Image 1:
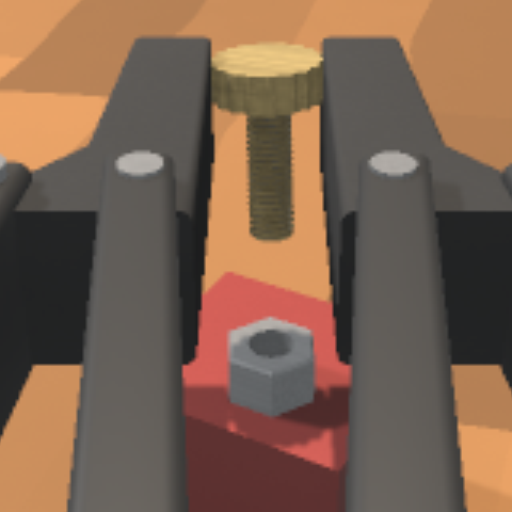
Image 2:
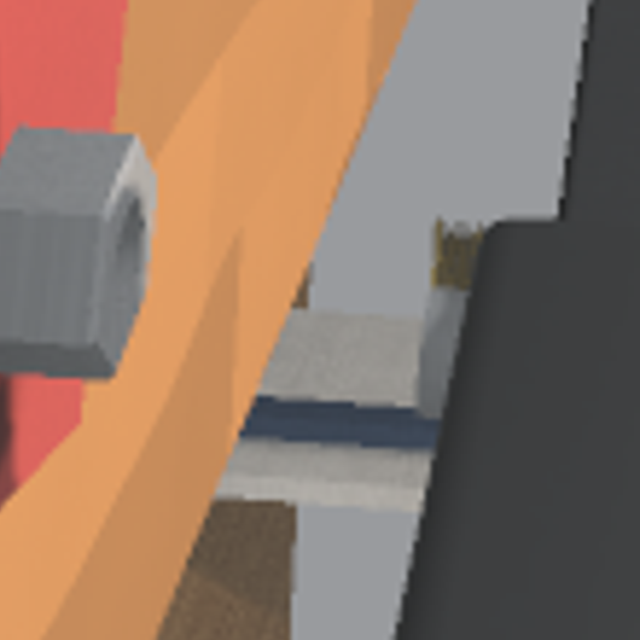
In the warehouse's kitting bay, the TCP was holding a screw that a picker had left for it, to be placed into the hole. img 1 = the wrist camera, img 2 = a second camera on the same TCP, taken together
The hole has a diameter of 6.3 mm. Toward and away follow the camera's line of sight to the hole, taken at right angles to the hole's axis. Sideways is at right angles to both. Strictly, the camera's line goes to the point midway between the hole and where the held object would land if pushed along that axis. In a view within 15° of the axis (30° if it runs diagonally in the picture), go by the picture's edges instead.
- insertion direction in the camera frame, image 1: [0.00, 0.90, 0.44]
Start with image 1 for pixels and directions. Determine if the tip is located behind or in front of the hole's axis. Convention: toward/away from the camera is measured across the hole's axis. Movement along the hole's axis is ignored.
behind
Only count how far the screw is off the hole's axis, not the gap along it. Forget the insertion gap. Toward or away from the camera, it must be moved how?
Toward the camera
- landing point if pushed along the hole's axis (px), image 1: (271, 340)
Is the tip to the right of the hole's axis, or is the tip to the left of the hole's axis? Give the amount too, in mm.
right, 0.1 mm
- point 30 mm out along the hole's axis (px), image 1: (271, 150)
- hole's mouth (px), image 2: (128, 257)
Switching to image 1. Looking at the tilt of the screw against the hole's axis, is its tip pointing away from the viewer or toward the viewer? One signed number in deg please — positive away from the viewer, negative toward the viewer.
-5.6
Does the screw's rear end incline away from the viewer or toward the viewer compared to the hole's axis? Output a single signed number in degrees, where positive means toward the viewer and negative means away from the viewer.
-5.6
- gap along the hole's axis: 17.4 mm
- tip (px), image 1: (272, 232)
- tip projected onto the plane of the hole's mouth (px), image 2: (132, 249)
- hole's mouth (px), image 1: (271, 343)
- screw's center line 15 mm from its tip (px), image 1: (268, 126)
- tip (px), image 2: (433, 272)
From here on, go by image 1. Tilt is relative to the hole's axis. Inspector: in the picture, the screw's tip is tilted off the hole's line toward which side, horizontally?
Right
